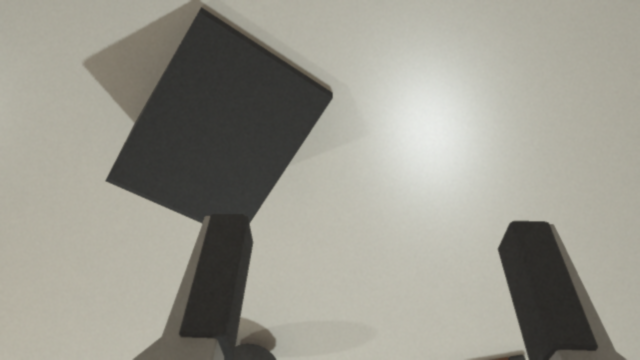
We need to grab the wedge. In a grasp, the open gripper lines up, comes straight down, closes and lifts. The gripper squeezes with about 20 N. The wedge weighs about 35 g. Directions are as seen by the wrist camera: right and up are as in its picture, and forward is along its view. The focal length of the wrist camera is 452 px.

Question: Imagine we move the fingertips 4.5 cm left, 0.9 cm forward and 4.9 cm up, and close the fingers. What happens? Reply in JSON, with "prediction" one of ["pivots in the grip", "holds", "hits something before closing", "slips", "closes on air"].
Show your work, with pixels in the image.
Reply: Open fingertips: [89, 45] and [318, 47]
Their height above the table: 1.2 cm
Way in: clear.
Between the pads: nothing. They close 0.3 cm short of it.
Answer: {"prediction": "closes on air"}
